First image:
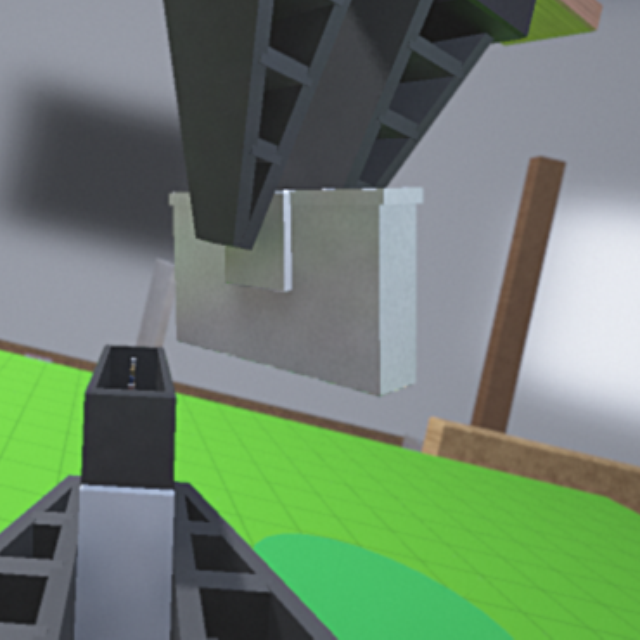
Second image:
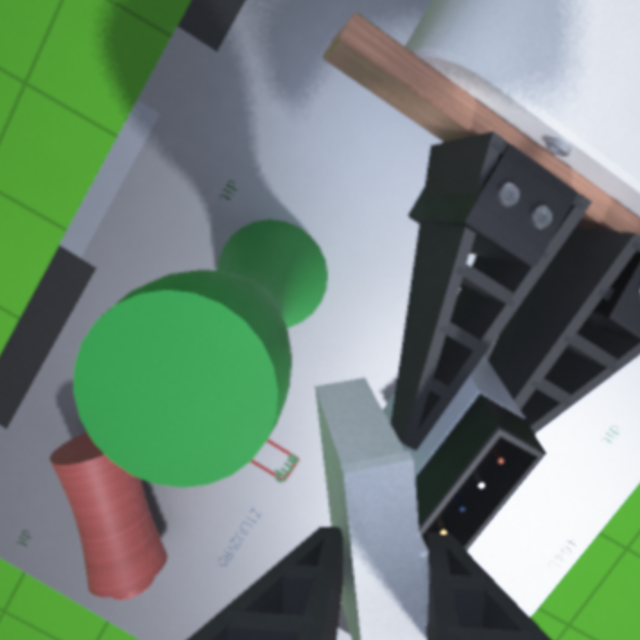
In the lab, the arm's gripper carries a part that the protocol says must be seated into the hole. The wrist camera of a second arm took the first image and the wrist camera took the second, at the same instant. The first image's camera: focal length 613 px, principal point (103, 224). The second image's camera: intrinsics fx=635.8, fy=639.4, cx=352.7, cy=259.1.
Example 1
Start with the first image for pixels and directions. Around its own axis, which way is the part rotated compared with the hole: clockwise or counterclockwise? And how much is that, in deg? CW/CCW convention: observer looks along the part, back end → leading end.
38 degrees counterclockwise
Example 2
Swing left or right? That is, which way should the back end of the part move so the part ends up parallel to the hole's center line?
Right
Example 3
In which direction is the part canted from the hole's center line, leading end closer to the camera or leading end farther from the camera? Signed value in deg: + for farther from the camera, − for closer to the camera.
7
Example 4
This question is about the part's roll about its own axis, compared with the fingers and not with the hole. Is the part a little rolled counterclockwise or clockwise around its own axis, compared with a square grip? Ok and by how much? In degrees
6 degrees counterclockwise
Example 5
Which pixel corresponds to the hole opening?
(132, 363)
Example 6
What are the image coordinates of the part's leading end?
(279, 360)
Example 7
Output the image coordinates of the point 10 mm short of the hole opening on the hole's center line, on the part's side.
(134, 300)
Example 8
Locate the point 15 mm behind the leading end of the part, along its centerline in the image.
(278, 265)
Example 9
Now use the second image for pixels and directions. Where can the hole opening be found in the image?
(455, 526)
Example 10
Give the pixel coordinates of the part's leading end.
(350, 483)
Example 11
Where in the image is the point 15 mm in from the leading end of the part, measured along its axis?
(370, 541)
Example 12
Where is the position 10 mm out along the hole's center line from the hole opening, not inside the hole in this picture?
(469, 568)
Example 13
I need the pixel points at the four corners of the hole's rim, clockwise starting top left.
(500, 435), (538, 457), (413, 610), (375, 593)
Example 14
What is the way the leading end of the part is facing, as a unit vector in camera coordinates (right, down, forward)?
[-0.21, -0.25, 0.95]
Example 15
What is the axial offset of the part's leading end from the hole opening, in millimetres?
1.6
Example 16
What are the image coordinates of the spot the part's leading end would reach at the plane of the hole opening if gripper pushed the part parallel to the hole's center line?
(349, 477)
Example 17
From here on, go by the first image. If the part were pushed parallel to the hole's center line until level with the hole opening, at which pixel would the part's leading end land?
(278, 370)
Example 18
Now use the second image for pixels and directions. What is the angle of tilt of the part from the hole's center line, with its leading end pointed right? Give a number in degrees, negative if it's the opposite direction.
-7
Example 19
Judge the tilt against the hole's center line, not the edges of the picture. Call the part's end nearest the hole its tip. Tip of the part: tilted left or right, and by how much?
Left by 7°
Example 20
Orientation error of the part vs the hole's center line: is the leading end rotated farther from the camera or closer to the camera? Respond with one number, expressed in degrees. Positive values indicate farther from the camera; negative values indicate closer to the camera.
2
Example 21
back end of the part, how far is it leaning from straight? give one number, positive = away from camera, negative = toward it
-2°
